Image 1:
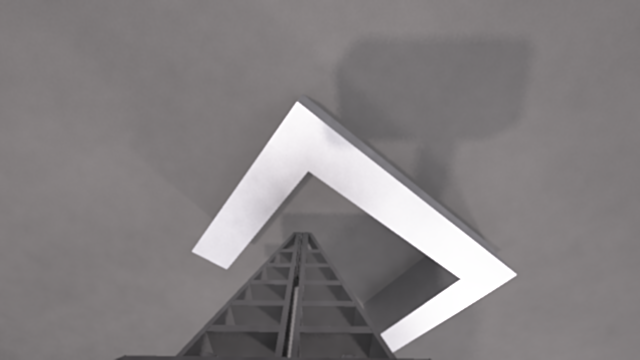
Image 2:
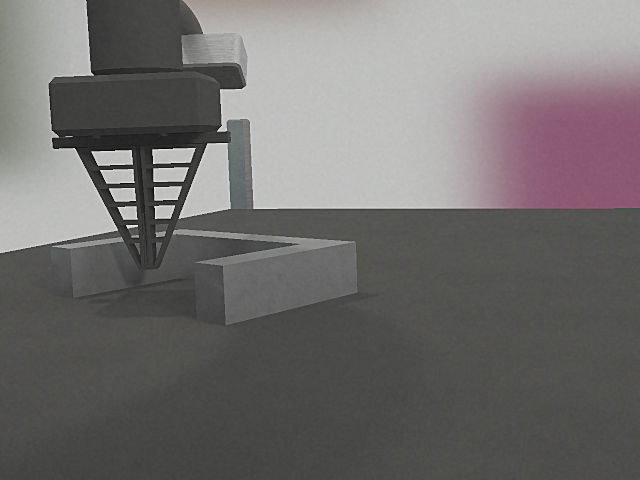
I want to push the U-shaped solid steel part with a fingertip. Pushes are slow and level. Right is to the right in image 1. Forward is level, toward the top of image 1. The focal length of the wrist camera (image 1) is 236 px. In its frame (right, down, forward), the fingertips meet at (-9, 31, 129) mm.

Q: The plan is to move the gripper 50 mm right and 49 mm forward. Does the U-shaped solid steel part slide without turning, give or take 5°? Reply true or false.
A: false

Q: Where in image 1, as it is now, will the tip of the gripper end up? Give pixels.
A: (409, 152)

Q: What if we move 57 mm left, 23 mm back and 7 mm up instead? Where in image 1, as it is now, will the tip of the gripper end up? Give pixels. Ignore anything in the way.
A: (201, 276)
